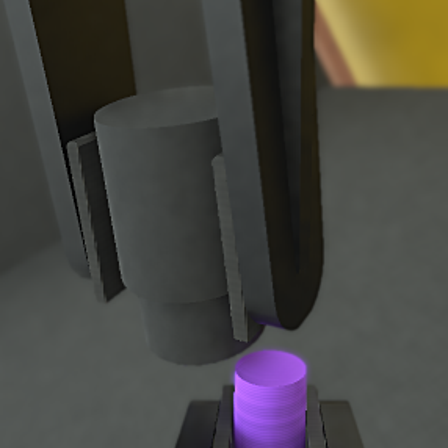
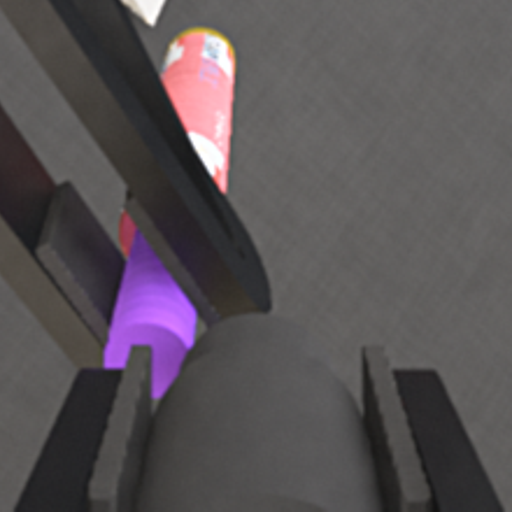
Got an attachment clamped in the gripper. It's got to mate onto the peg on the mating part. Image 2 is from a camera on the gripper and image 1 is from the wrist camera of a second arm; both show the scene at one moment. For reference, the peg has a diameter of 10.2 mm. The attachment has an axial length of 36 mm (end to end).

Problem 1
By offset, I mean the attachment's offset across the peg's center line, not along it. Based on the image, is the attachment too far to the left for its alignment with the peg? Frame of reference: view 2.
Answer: No
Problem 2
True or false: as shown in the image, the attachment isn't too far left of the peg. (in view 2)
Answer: True
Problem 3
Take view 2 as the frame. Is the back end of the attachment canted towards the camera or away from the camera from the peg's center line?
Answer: Towards
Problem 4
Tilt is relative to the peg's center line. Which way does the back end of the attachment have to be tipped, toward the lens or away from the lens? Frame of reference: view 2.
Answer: Away from the lens
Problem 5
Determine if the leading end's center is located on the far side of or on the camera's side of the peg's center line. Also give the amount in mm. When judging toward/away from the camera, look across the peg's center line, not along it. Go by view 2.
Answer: 1.4 mm to the far side
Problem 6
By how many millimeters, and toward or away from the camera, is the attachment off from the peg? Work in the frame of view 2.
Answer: 1.4 mm away from the camera.
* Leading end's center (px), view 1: (206, 325)
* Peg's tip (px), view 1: (270, 367)
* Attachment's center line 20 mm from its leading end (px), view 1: (190, 208)
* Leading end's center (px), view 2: (257, 393)
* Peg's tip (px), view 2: (147, 360)
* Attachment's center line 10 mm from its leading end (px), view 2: (257, 443)
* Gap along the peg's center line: 2.1 mm
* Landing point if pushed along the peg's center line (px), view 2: (257, 380)
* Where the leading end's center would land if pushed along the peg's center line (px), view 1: (206, 338)
